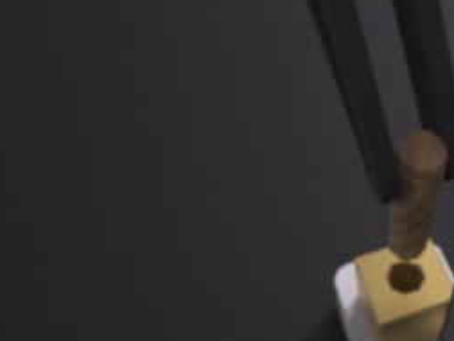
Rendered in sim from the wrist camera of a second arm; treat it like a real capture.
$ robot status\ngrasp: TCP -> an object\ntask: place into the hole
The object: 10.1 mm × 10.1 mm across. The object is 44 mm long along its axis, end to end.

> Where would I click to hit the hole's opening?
(405, 276)
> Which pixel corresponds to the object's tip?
(407, 243)
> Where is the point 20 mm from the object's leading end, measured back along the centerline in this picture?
(413, 206)
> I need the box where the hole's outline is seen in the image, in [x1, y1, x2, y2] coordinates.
[387, 261, 423, 292]
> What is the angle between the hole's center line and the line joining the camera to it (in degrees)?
34
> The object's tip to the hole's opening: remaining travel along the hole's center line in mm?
18 mm
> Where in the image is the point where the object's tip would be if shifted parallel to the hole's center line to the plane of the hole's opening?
(407, 280)
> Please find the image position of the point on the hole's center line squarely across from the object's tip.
(405, 239)
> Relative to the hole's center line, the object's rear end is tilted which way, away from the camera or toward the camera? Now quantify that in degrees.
10° toward
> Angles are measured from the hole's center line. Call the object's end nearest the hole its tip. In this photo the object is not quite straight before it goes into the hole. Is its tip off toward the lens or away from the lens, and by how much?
Away from the lens, 10°
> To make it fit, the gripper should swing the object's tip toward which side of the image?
Right
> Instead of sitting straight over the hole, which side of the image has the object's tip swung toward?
Left
